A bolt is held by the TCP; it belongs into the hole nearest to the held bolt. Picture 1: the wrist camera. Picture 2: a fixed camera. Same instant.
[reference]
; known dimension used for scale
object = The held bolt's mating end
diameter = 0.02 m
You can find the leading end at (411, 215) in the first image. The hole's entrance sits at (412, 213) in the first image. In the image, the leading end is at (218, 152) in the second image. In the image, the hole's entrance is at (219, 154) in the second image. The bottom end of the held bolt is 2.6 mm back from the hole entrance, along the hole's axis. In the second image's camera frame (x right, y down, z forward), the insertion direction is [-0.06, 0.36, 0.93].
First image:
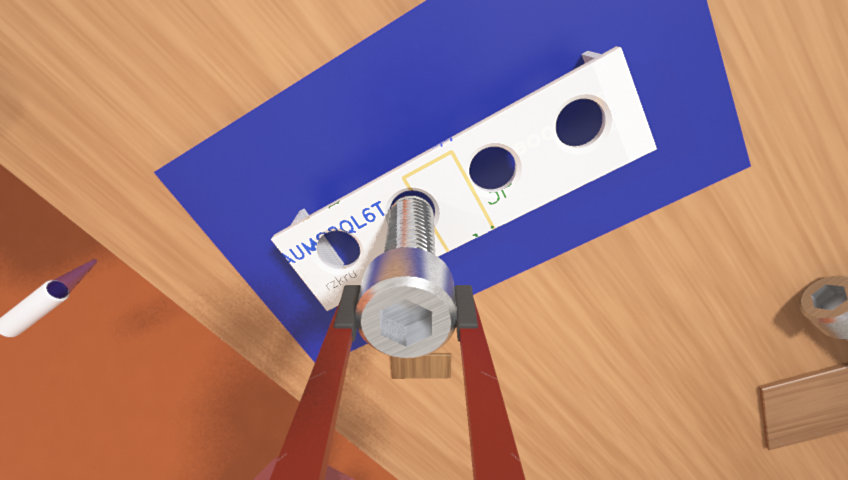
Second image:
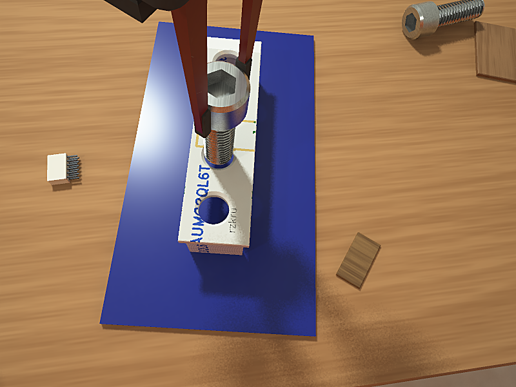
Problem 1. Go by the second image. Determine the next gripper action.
It's lined up and straight, so push it straight in.
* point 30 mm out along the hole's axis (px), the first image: (410, 243)
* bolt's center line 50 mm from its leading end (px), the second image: (219, 112)
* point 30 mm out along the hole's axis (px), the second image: (217, 131)
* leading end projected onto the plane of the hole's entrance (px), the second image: (218, 154)
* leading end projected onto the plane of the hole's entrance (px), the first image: (411, 213)
